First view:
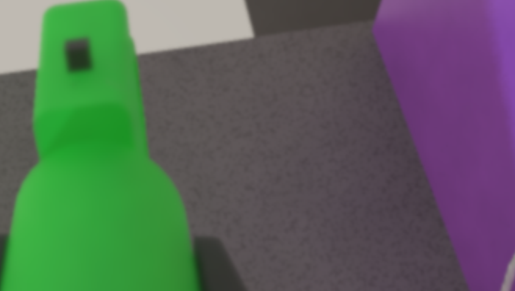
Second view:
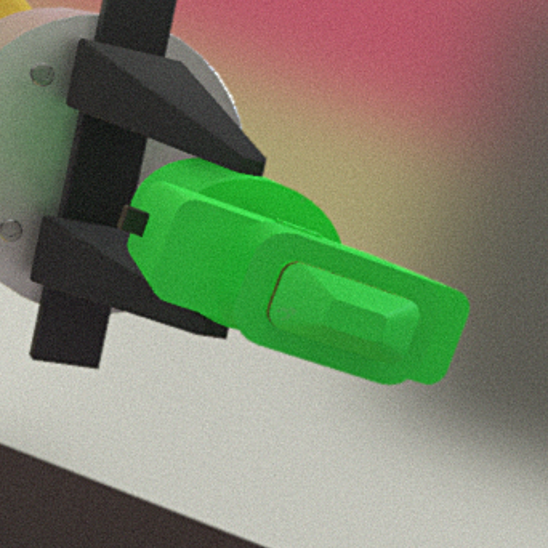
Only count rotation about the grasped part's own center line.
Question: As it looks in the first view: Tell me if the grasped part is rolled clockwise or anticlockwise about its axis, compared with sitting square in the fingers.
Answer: Anticlockwise
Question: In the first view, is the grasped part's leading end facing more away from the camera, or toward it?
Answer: Away
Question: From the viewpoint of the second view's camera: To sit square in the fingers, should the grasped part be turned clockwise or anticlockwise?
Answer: Anticlockwise
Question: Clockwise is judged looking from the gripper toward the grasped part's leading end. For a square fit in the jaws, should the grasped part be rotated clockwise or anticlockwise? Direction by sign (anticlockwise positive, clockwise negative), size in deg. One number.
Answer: -8
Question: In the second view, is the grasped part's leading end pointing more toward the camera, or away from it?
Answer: Toward
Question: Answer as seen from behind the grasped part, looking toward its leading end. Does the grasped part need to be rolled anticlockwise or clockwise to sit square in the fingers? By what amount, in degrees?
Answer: Clockwise, 8°
